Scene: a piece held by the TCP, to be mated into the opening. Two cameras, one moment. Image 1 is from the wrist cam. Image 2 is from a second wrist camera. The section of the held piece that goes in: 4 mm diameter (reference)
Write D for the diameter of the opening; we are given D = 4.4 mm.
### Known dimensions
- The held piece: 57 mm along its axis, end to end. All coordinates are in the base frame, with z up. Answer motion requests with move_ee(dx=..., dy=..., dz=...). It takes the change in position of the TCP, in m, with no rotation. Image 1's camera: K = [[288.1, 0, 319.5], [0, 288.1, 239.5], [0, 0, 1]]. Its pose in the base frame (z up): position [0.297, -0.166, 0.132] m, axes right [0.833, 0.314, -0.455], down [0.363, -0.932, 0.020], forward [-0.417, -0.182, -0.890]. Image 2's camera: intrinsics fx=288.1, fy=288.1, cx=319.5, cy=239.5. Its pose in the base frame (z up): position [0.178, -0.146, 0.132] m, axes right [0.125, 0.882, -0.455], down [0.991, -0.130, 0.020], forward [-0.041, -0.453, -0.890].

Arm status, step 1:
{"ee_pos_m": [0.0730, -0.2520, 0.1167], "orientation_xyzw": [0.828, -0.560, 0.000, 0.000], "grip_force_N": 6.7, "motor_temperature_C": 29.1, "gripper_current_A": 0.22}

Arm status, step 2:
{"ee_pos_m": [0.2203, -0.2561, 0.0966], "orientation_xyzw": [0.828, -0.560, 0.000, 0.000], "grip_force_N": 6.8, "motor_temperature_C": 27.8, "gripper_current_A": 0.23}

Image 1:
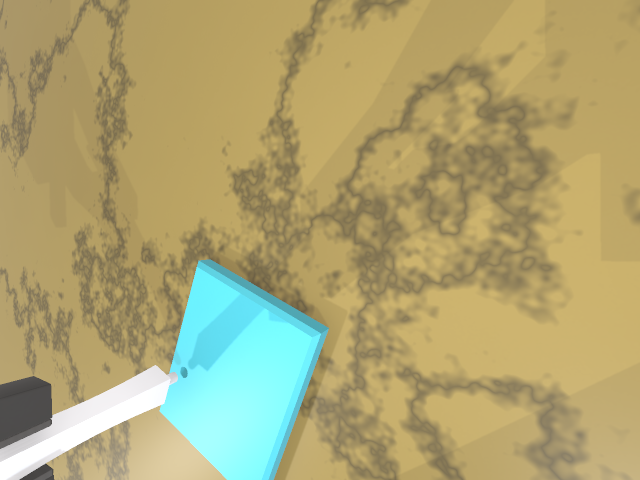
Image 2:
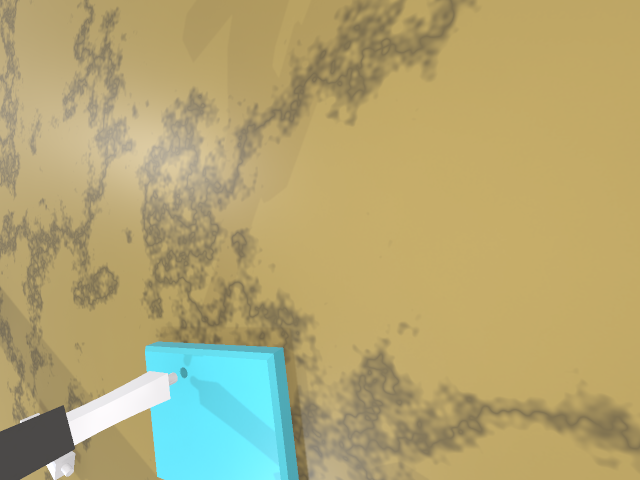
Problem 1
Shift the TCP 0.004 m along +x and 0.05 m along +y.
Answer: move_ee(dx=0.0040, dy=0.0500, dz=0.0000)
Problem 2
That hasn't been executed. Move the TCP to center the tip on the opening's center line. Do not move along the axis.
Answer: move_ee(dx=0.0000, dy=0.0000, dz=0.0000)
